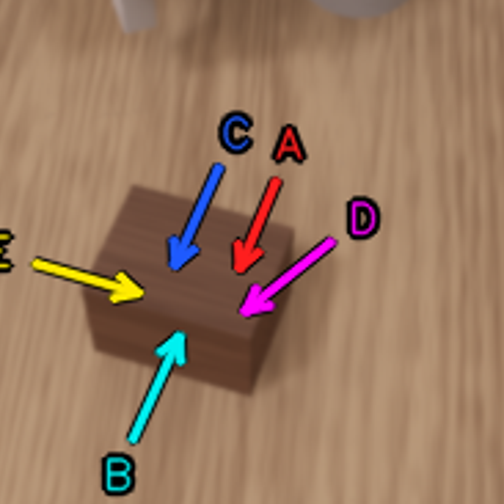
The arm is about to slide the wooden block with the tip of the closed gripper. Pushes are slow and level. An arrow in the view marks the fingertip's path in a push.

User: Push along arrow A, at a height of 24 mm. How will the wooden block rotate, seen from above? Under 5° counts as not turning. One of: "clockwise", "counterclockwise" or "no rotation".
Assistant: clockwise
